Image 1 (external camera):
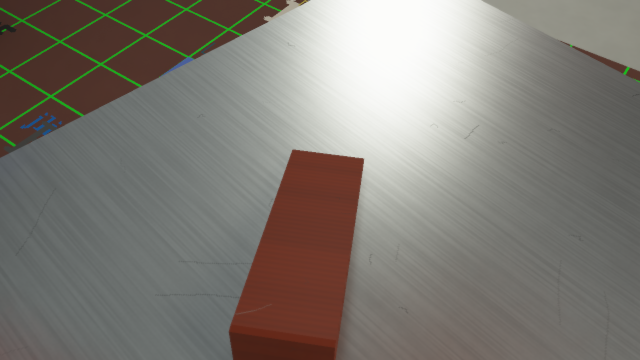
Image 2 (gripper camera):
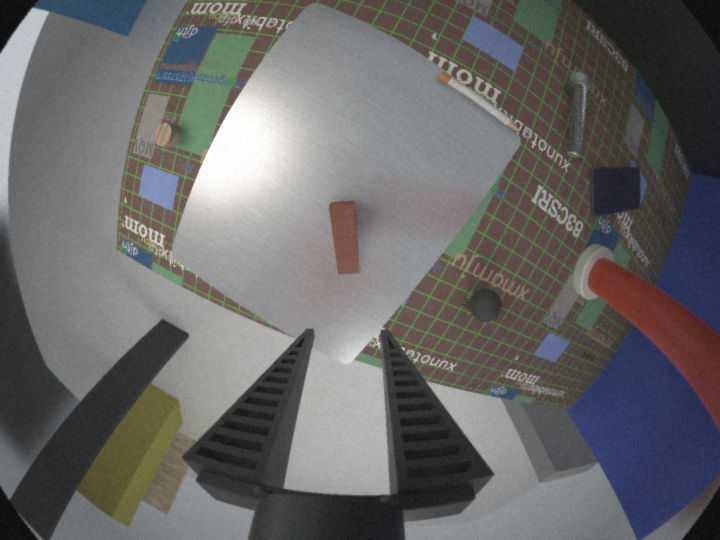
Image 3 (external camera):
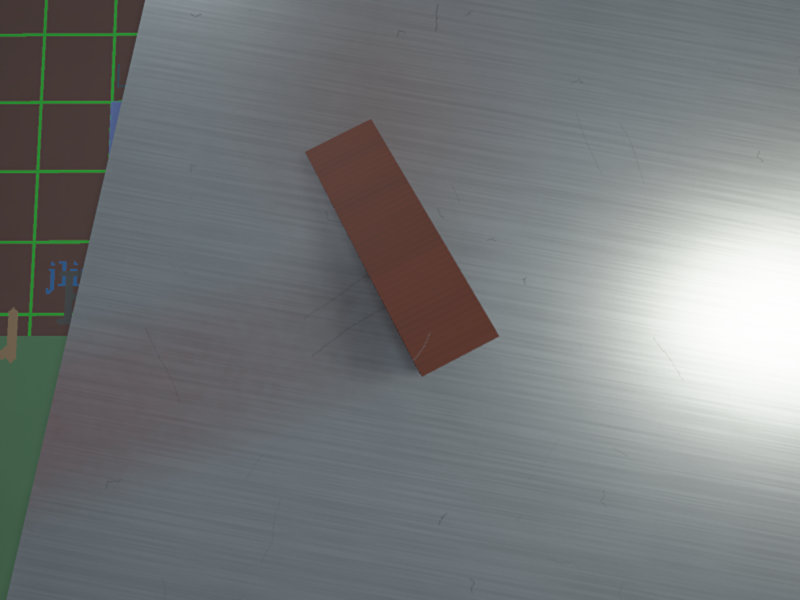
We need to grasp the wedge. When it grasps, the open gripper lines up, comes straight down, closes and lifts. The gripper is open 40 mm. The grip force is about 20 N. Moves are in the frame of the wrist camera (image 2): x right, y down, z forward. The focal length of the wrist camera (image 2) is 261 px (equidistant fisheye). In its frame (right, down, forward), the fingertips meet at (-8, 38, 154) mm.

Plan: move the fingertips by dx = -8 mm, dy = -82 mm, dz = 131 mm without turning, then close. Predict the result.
It's held firmly, and lifts cleanly.

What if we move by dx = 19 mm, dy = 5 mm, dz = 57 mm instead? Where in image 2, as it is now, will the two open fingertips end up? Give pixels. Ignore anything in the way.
(349, 322) and (397, 322)

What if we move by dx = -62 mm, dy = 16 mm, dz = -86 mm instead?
(138, 402) and (214, 427)
